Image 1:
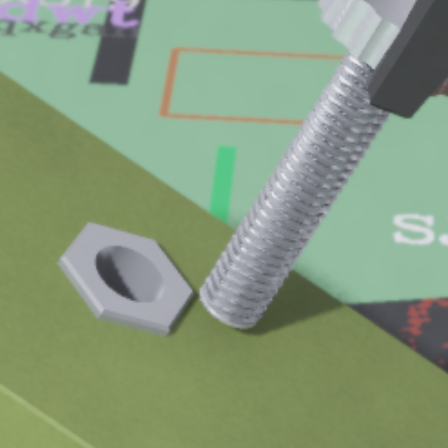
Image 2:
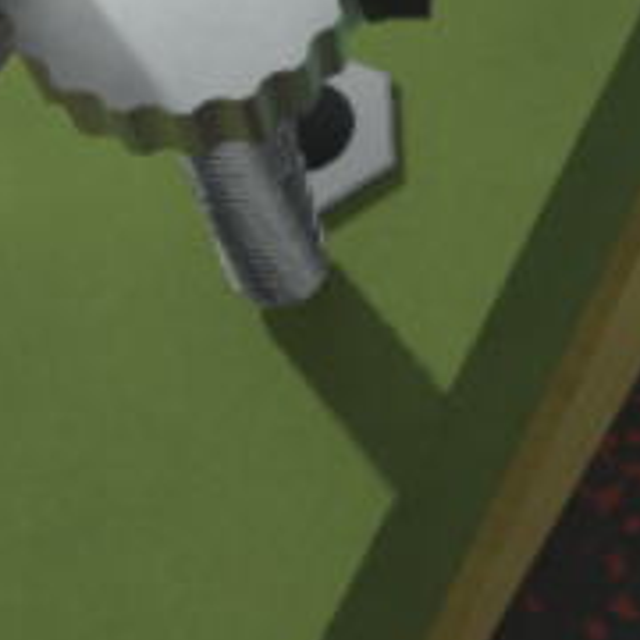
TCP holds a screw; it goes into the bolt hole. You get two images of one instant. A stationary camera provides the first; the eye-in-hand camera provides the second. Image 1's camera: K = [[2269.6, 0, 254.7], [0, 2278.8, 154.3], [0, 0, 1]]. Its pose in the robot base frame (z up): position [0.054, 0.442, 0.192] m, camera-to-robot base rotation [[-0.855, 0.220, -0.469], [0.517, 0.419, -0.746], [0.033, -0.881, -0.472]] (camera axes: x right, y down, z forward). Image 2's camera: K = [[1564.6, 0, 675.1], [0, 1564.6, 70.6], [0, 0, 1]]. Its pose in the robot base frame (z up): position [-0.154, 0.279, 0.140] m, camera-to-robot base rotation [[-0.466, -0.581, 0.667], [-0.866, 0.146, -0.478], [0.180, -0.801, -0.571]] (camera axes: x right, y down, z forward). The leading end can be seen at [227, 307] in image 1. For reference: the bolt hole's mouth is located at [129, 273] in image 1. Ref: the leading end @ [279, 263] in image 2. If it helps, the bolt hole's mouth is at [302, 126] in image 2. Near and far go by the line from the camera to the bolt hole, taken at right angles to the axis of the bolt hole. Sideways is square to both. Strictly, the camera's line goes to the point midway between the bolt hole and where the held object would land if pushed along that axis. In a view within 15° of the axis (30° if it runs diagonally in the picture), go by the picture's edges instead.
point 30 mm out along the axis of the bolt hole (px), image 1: [249, 87]
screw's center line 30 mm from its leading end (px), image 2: [220, 88]
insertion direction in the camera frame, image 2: [0.00, 0.49, 0.87]
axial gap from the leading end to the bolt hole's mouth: 0.001 m
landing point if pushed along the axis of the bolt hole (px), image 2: [280, 265]
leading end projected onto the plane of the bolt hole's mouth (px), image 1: [225, 310]
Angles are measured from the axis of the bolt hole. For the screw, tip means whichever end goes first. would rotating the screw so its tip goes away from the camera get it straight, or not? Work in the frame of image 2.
no
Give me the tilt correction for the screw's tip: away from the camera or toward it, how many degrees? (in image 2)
Toward the camera, 3.2°
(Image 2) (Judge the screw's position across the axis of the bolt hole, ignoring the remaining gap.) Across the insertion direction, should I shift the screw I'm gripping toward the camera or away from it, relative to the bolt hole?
I should shift it away from the camera.
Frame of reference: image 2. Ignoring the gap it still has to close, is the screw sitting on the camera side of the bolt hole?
Yes
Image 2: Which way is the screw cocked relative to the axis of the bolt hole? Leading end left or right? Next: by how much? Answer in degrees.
left, 4.7 degrees
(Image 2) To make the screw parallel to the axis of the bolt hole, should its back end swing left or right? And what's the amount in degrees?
left, 4.7 degrees
